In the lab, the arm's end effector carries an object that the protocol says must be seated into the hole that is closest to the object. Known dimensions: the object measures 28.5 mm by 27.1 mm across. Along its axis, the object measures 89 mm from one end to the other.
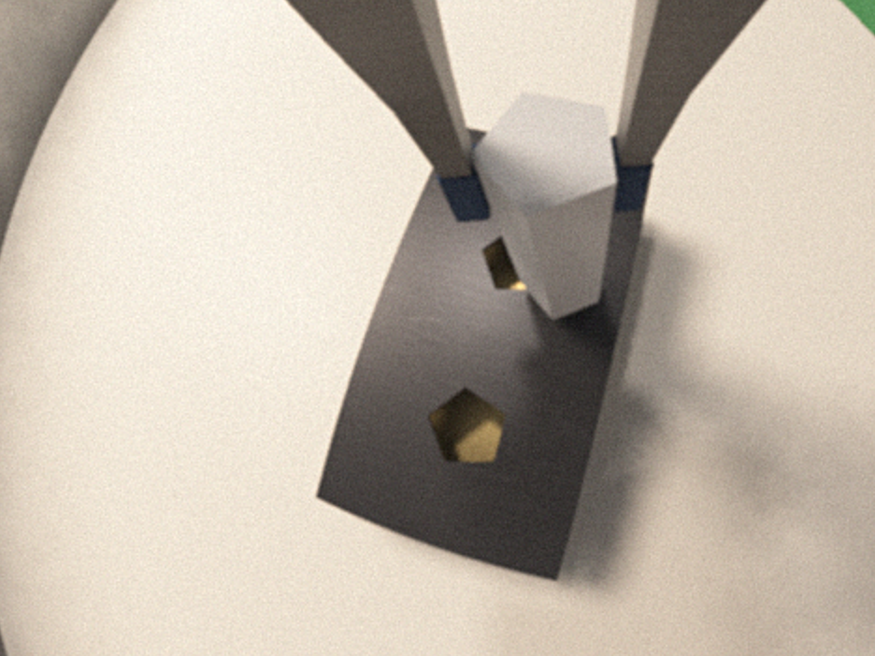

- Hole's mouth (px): (517, 259)
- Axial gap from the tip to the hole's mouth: 8.1 mm
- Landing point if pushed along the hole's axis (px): (562, 287)
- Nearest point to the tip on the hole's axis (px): (516, 250)
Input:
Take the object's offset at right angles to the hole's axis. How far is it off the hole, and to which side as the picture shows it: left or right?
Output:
16.3 mm to the right
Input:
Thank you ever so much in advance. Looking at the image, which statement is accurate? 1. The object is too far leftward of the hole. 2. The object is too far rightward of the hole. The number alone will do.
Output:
2
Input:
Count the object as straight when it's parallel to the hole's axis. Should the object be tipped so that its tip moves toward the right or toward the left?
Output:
Its tip should move toward the left.
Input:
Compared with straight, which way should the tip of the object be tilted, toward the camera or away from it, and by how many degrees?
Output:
Toward the camera, 2°
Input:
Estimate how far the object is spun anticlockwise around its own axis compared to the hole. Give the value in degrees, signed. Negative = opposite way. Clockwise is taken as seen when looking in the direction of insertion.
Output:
19
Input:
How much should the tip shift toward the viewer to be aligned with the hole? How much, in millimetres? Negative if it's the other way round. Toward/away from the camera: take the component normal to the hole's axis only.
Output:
-13.2
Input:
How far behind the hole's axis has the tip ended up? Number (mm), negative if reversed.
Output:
-13.2
